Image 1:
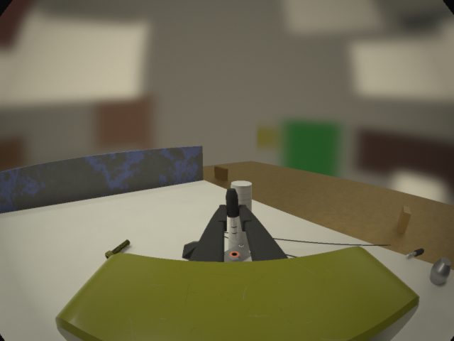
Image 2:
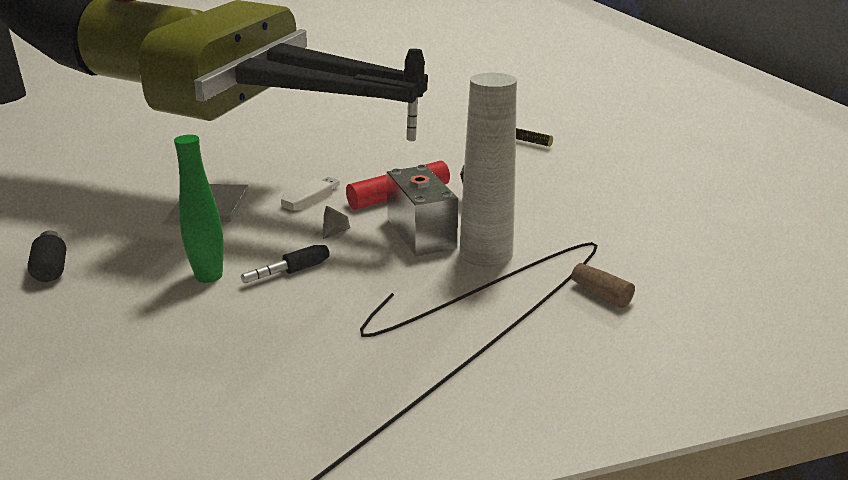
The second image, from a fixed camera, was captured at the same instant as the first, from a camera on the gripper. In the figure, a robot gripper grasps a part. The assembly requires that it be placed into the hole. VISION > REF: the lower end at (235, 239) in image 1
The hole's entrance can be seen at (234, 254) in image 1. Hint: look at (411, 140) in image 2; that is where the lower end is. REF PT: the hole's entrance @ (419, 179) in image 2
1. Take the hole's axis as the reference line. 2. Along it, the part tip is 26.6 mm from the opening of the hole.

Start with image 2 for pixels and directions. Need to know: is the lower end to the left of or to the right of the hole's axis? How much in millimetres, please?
Left, 5.4 mm
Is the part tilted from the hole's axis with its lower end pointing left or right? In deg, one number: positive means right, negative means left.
-3
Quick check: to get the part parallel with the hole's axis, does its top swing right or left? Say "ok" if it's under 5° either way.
ok
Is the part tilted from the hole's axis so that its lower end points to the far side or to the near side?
Near side
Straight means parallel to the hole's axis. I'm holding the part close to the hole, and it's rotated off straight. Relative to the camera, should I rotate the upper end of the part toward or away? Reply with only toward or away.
toward
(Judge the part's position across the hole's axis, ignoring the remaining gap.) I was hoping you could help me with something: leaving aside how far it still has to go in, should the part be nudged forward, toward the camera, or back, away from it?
forward
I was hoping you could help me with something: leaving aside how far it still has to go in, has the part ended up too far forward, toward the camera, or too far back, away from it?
back
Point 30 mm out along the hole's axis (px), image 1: (235, 233)
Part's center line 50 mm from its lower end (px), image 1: (231, 197)
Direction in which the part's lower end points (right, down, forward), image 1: [0.08, 0.98, 0.20]
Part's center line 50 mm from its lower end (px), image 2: (414, 63)
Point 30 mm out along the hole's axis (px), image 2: (419, 136)
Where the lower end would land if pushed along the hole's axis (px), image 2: (411, 177)
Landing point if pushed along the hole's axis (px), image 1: (234, 257)
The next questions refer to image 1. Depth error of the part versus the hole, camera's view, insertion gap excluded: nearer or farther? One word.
nearer
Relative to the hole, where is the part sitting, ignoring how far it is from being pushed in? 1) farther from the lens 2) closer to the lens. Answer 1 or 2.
2
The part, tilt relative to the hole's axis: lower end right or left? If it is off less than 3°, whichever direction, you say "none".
Right
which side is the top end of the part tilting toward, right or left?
left
